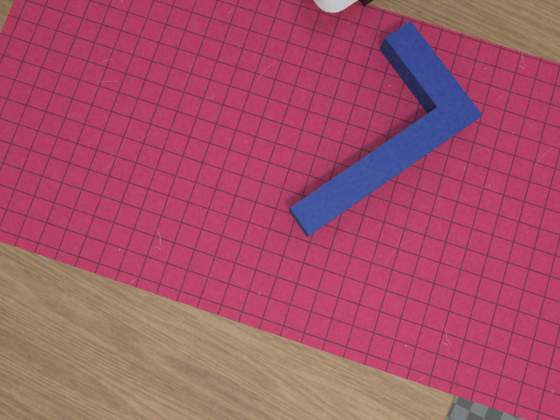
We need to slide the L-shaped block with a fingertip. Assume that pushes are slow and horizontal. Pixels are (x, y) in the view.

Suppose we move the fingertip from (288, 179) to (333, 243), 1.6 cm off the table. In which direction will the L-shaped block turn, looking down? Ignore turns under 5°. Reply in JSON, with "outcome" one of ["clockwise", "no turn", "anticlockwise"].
{"outcome": "anticlockwise"}
